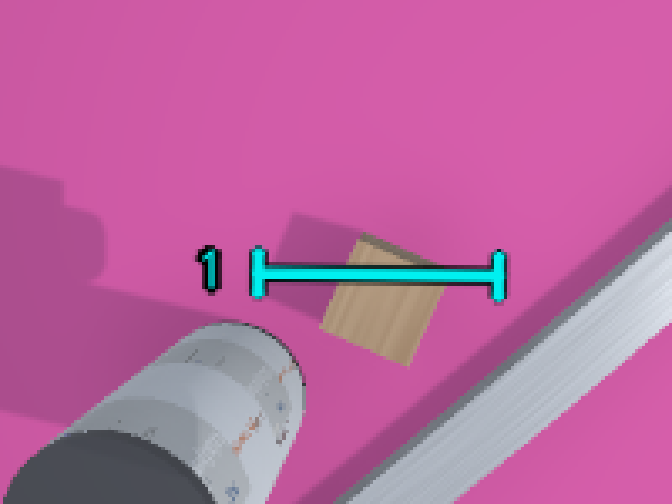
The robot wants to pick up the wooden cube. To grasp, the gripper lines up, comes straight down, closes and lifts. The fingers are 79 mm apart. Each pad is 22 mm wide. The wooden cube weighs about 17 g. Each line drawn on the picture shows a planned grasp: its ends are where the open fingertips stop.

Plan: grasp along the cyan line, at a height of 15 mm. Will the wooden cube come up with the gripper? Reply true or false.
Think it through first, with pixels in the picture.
Open fingertips: [258, 272] and [498, 276]
Way in: clear.
The fingers overlap it by 15 mm from their tips.
Width at the pads: 34 mm
Once gripped, the pads press on it about 10° from head-on.
Weight: about 17 g
Center of mass: [385, 296], 8 mm horizontally from the middle of where it's gripped
The pads can hold that.
Answer: true
